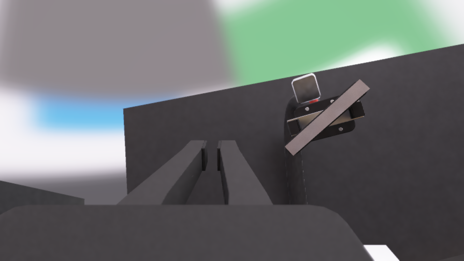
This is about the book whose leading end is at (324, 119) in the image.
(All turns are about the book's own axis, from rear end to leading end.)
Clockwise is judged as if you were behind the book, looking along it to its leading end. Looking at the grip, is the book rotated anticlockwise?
no

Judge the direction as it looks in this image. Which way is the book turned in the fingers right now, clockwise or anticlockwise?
anticlockwise
